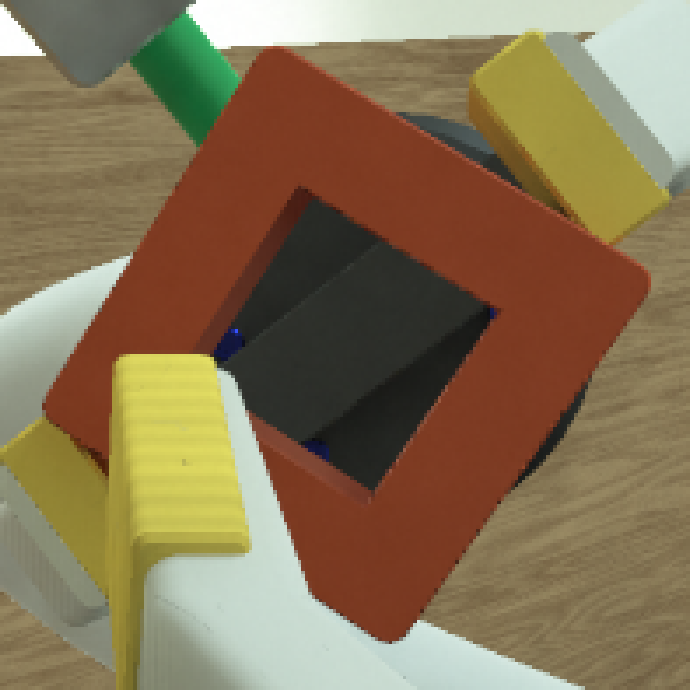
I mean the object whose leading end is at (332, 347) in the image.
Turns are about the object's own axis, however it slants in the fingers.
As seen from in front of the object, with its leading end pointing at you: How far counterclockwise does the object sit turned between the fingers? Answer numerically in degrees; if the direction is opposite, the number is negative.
19
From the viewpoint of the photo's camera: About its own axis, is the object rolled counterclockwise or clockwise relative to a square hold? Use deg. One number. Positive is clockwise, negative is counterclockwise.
-19
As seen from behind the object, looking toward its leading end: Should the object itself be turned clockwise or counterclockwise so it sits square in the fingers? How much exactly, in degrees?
counterclockwise, 19°
